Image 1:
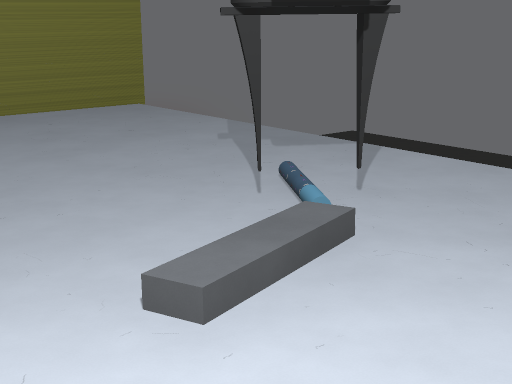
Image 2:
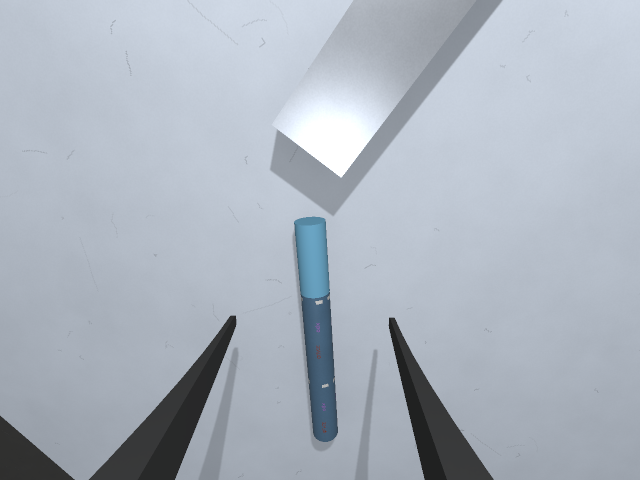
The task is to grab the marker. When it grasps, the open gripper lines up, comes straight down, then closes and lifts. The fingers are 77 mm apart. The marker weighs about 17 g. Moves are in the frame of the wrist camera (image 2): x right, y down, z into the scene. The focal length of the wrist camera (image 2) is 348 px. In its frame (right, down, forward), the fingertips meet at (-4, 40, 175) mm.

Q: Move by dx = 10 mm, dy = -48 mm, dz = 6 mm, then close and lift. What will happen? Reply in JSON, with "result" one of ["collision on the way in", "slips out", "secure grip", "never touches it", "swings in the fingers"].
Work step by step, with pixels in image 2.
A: Open fingertips: (257, 224) and (405, 225)
Their height above the table: 5 mm
Way in: clear.
The fingers overlap it by 11 mm from their tips.
Width at the pads: 15 mm
Once gripped, the pads press on it head-on.
Weight: about 17 g
Center of mass: (318, 337), 67 mm horizontally from the middle of where it's gripped
The pads can hold that.
Answer: {"result": "secure grip"}

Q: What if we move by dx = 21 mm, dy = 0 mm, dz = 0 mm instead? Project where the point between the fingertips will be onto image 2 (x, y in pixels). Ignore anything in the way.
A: (354, 320)
